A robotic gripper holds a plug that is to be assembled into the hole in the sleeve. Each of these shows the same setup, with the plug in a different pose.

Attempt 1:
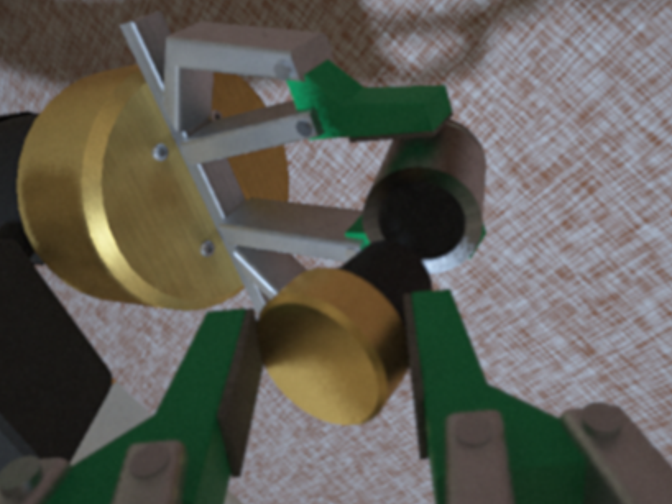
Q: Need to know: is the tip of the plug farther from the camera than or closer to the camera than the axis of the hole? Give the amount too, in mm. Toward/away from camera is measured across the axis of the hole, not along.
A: Farther, 5.8 mm
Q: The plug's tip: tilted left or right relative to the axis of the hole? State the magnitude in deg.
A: Right, 18 degrees
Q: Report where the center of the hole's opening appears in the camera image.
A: [421, 222]
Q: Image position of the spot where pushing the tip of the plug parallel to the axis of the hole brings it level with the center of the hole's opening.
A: [404, 242]
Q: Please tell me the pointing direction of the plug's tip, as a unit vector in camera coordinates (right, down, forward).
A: [0.47, -0.38, 0.80]

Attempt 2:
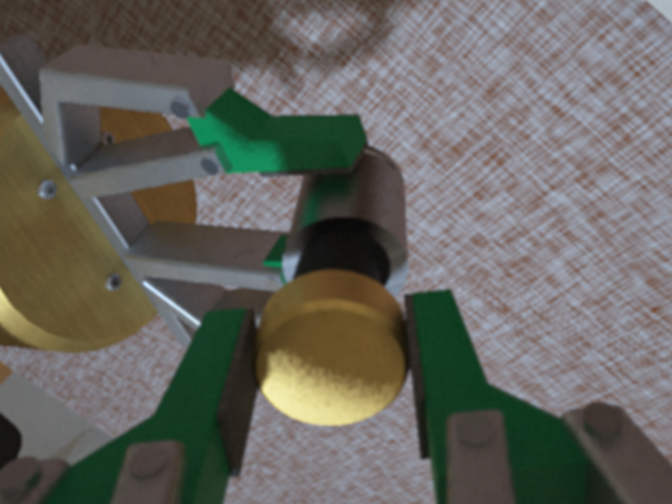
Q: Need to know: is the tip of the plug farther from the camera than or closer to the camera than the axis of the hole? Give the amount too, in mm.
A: Closer, 0.8 mm
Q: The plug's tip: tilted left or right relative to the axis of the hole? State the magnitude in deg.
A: Left, 2 degrees
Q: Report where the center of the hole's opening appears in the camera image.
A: [345, 268]
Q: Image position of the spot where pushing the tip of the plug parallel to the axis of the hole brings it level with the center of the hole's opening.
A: [338, 264]
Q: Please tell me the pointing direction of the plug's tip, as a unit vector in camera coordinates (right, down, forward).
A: [-0.05, -0.39, 0.92]

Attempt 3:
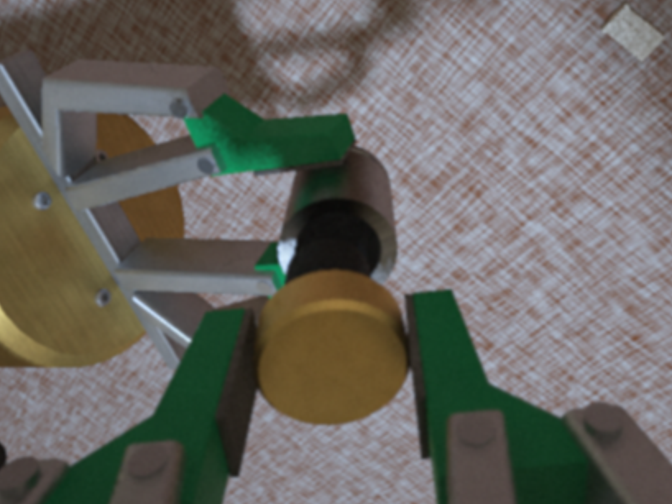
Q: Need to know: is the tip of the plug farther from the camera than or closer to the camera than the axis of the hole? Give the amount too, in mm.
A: Closer, 0.6 mm
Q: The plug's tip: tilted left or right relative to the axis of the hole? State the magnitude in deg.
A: Left, 5 degrees
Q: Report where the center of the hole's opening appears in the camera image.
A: [338, 251]
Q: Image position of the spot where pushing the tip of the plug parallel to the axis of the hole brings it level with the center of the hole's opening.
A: [330, 248]
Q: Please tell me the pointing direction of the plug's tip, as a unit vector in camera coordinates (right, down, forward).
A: [-0.13, -0.39, 0.91]

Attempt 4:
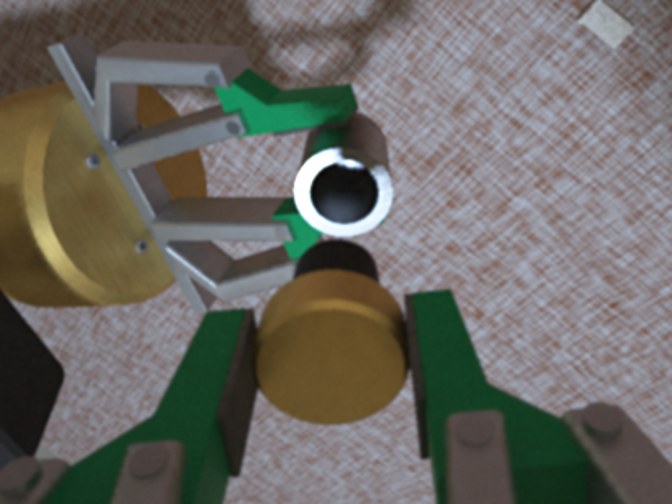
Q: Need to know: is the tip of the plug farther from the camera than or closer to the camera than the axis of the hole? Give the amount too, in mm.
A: Closer, 2.3 mm
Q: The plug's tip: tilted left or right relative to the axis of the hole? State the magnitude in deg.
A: 0 degrees
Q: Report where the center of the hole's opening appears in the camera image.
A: [344, 193]
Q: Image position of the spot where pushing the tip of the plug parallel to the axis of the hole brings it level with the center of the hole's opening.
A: [342, 185]
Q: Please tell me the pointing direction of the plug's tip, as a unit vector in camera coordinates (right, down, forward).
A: [-0.05, -0.39, 0.92]

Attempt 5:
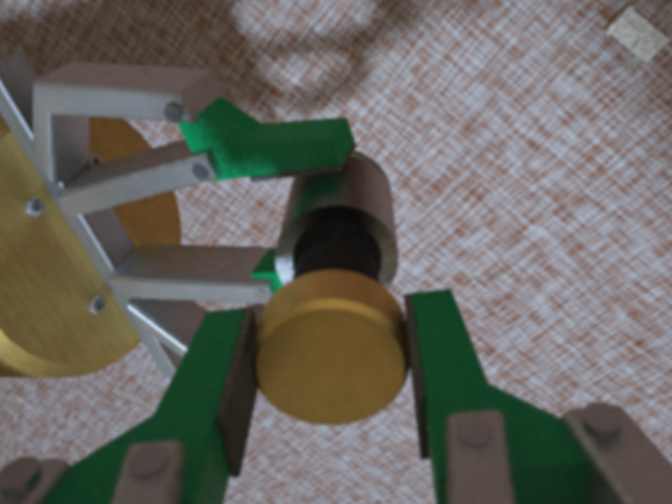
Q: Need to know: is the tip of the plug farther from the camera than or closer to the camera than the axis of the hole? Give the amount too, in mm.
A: Closer, 0.1 mm
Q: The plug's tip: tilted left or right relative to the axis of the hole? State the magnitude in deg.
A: 0 degrees
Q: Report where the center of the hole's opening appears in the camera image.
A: [337, 260]
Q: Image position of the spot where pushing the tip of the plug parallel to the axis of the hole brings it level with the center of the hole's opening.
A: [337, 259]
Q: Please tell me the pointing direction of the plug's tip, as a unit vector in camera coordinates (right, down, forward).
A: [-0.05, -0.39, 0.92]

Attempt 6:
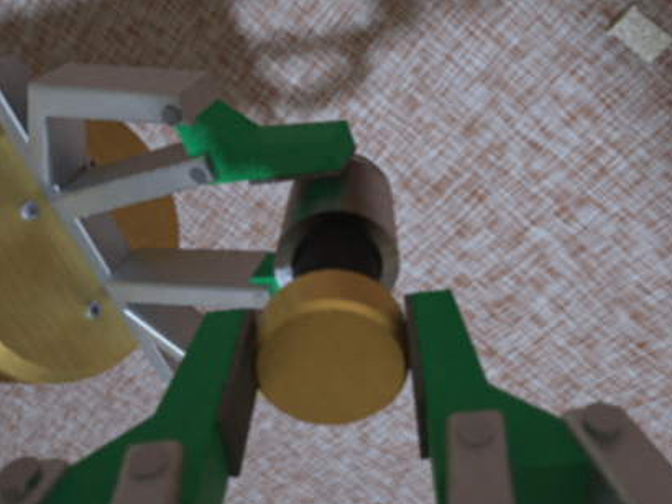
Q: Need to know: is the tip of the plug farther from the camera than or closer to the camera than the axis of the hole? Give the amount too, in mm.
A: 0.0 mm
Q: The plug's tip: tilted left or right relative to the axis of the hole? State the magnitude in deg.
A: 0 degrees
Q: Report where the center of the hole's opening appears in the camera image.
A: [337, 266]
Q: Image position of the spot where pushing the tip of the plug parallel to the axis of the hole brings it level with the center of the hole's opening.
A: [337, 266]
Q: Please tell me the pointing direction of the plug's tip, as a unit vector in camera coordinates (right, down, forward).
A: [-0.05, -0.39, 0.92]

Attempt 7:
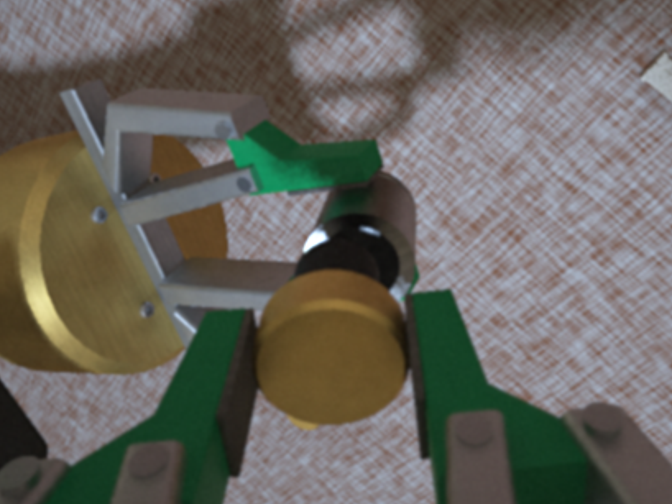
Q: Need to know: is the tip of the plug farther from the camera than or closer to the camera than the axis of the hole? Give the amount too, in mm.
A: Closer, 5.3 mm
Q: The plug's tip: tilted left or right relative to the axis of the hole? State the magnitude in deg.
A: Left, 7 degrees
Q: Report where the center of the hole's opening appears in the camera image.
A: [358, 265]
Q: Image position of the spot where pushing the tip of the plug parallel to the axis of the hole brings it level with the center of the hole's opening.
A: [346, 240]
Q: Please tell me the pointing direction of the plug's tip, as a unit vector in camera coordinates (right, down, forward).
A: [-0.05, -0.39, 0.92]

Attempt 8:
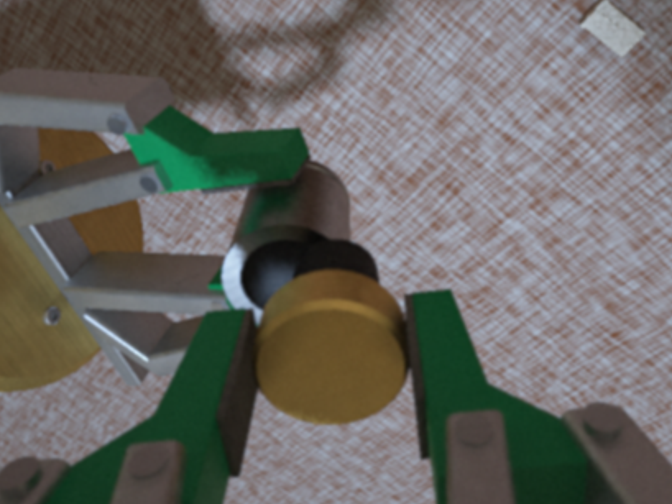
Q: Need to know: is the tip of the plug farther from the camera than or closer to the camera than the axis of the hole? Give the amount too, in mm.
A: Closer, 2.9 mm
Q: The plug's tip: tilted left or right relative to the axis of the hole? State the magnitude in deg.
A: Right, 1 degree
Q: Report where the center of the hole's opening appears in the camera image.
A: [287, 279]
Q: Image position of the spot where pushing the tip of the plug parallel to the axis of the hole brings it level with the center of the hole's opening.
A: [336, 270]
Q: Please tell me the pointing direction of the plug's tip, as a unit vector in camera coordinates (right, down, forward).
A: [-0.05, -0.39, 0.92]
